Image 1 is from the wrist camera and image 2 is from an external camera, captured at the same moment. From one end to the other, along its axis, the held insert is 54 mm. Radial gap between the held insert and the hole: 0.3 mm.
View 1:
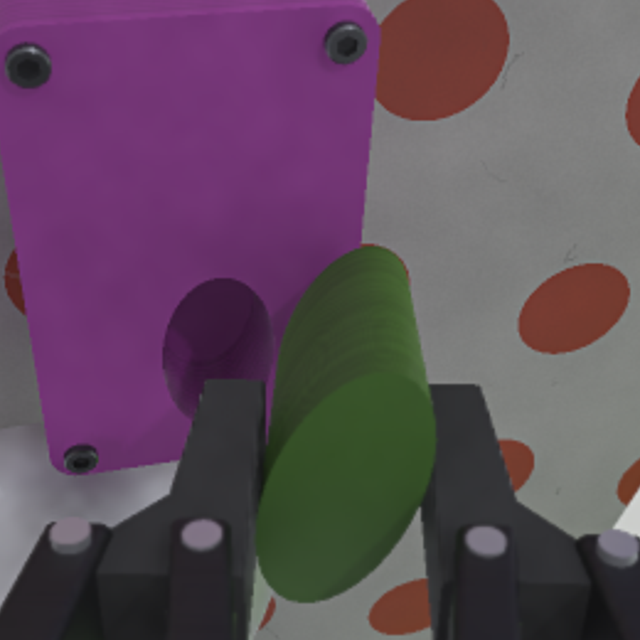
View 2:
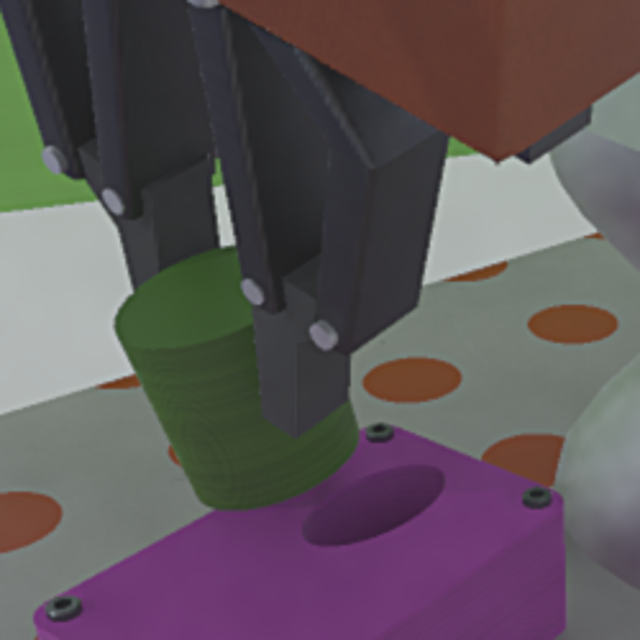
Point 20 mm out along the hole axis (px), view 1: (240, 439)
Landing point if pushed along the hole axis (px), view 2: (282, 485)
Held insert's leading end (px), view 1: (342, 337)
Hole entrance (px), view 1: (218, 356)
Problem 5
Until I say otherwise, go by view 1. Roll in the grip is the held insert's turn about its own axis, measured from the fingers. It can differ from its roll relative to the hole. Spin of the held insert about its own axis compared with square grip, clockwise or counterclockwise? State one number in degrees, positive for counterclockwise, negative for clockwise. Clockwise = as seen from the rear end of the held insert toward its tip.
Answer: -23.6
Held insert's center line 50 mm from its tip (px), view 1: (343, 477)
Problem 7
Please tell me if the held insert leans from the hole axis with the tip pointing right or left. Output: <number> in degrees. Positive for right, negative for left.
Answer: 9.2
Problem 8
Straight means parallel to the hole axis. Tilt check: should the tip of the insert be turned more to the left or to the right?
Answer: left
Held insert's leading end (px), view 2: (278, 460)
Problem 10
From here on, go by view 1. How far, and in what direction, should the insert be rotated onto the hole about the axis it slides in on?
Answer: 24.1 degrees counterclockwise
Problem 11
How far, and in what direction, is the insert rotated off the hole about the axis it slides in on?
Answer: 24.1 degrees clockwise
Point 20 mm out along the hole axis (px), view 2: (366, 418)
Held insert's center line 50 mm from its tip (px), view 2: (218, 307)
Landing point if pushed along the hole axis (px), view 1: (333, 315)
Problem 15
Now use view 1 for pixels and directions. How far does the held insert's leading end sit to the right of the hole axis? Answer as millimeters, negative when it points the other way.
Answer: 21.5
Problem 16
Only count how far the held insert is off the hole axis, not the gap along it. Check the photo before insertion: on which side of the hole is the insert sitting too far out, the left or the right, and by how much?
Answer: The right, 21.5 mm
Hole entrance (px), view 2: (375, 503)
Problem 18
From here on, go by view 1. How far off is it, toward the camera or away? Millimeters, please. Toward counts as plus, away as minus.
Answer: +1.0 mm
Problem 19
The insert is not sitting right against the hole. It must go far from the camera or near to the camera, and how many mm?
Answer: Far from the camera, by 1.0 mm.
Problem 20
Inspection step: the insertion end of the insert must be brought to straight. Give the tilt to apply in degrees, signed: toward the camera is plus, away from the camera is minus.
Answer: 24.8°
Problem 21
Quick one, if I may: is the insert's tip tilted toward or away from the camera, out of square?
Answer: Away
